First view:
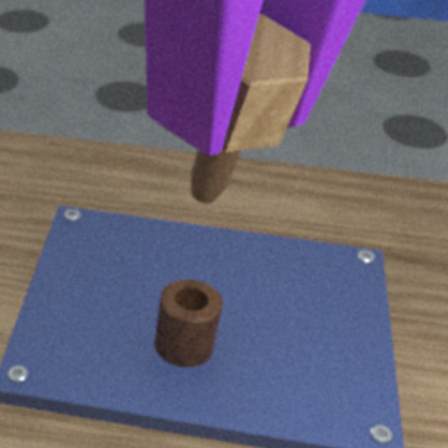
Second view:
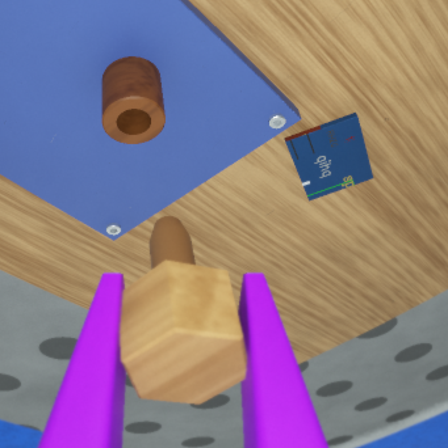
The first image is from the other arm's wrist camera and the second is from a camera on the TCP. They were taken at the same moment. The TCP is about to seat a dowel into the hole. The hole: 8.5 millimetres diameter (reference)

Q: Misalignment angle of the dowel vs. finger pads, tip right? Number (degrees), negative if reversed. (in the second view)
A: -6

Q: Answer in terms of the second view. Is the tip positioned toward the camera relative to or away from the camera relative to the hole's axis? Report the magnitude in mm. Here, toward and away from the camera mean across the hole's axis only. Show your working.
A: The second view: tip at (167, 226), hole at (133, 122)
The first view: tip at (203, 193), hole at (191, 299)
Let g be the gap along the axis, d the offset away from the second view's camera, and s the offset to the right in the second view
s ≈ 5.5 mm
In the second view it looks 21.1 mm out along the axis: 0.66 g + 0.75 d - 0.02 s = 21.1
In the first view it looks -1.1 mm across the axis (right is positive): -0.78 d - 0.63 s = -1.1
Solving: g = 35.6 mm, d = -3.0 mm
Answer: Toward, 3.0 mm

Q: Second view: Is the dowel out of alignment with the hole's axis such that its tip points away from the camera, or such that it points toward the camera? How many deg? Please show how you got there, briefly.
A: Tip at (167, 226)
30 mm back along its center line: (184, 344)
If it were straight, that would be at (183, 362)
The difference has a component of 14.9 px toward the camera
At about 2.62 px/mm, that's 14.9 / 2.62 = 5.7 mm
Its rear end leans asin(5.7 / 30) = 11° that way, so its tip points away from the camera
Answer: Away, 11°

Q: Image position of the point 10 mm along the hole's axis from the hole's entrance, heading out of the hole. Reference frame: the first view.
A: (196, 268)

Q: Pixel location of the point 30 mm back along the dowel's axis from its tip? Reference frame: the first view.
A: (247, 73)

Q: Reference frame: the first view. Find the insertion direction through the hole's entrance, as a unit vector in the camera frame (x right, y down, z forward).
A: [-0.03, 0.69, 0.72]

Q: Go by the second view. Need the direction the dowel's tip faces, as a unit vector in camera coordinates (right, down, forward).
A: [-0.11, -0.58, 0.81]

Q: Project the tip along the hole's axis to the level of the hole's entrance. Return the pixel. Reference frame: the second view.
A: (155, 111)

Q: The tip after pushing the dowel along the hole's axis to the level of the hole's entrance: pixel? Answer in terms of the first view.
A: (184, 315)

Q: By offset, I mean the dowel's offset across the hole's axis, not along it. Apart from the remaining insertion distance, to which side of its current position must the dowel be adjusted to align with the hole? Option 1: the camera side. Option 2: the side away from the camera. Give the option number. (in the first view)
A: 2

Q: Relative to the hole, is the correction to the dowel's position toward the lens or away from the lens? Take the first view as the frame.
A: Away from the lens
